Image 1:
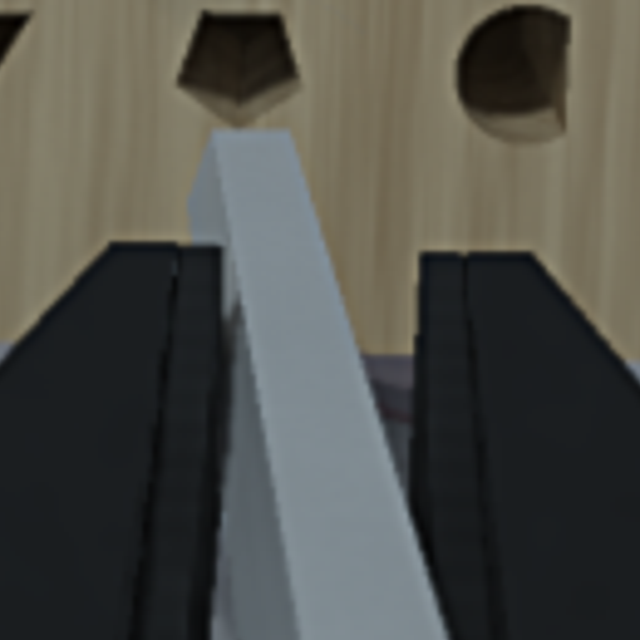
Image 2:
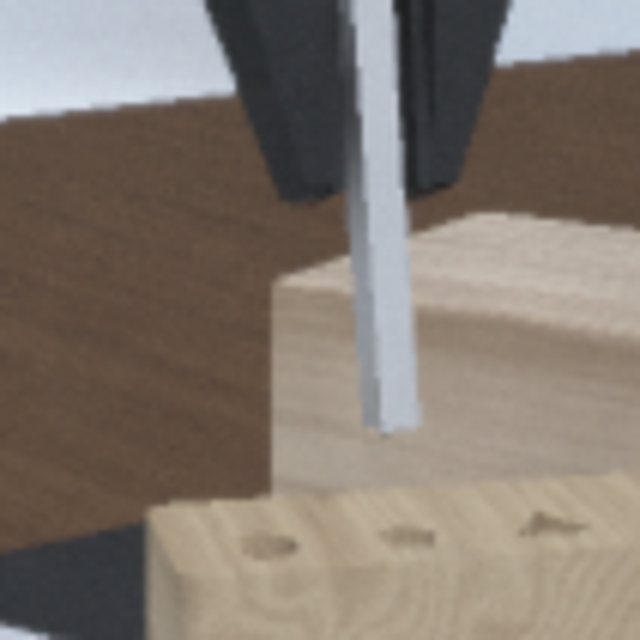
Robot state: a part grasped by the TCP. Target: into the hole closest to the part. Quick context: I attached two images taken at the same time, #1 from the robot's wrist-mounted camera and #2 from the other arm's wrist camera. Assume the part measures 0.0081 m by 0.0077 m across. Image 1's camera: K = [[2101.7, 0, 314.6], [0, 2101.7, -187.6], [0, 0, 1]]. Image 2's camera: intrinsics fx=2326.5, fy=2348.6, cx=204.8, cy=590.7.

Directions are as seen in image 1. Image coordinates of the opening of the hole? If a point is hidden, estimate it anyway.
(239,66)

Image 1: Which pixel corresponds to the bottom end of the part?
(249,178)

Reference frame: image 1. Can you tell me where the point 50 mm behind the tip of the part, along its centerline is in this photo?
(325,527)

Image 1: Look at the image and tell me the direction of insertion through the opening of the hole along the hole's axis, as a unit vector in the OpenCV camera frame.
[-0.01, -0.12, 0.99]

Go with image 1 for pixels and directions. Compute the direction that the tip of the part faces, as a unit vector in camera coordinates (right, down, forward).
[-0.10, -0.12, 0.99]

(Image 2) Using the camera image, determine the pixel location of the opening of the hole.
(407,536)

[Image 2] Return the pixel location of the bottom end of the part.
(393,427)

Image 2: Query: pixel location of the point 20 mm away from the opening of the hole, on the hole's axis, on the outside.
(410,395)

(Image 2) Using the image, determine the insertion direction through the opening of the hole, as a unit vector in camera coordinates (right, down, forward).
[0.01, 0.94, 0.34]

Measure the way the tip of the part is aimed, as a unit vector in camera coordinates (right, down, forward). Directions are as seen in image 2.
[0.09, 0.93, 0.36]

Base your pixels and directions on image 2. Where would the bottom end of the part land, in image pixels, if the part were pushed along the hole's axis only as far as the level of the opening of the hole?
(391,527)

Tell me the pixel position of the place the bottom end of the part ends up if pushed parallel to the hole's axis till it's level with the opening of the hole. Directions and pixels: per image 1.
(253,120)

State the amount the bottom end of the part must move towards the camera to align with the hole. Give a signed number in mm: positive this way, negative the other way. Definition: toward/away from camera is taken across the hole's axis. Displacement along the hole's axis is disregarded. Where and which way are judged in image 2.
3.5

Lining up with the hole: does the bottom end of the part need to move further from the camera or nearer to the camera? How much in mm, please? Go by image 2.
nearer, 3.5 mm

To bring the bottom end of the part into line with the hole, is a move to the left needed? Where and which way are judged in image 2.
no

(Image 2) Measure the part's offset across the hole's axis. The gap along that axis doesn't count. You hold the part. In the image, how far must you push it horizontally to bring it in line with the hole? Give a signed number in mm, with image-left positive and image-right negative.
-2.1 mm

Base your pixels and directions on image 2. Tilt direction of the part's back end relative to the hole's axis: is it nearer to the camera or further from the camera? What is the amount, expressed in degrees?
nearer, 1 degree

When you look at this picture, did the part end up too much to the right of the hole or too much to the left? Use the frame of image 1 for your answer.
right

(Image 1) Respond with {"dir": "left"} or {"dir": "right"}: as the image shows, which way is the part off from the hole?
{"dir": "right"}
